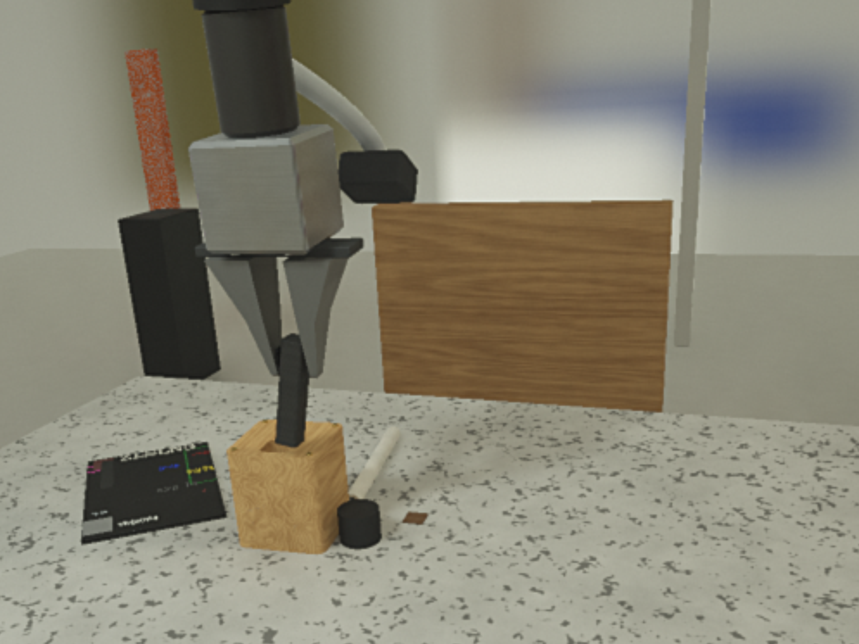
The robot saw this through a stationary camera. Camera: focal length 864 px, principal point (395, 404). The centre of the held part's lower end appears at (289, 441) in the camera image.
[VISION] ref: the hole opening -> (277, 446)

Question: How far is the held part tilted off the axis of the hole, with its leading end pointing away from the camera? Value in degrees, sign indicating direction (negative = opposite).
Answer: +4.1
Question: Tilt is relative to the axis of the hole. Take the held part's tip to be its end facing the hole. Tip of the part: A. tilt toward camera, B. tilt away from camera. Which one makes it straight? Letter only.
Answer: A
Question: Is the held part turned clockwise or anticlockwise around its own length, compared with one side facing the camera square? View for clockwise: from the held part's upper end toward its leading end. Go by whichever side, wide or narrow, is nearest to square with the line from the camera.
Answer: clockwise
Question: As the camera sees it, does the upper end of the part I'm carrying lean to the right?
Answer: Yes
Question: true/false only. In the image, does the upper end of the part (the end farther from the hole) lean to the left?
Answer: false
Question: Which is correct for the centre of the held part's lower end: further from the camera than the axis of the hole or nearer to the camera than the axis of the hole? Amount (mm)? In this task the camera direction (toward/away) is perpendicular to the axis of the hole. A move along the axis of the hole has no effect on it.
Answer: Unclear from this view: somewhere between 23.0 mm nearer and 10.0 mm nearer. A closer look or another angle would help.
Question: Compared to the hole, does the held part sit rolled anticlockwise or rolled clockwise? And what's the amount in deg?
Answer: Hard to tell from this view: probably between 33.0 deg clockwise and 0.0 deg. I'd look again from closer, or from another side.
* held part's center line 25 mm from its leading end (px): (292, 406)
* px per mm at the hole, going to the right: 1.5
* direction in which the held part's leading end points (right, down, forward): [-0.11, 0.91, 0.39]
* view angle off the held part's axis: 63.9 deg
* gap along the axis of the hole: 10.1 mm
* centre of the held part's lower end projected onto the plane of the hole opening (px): (291, 455)
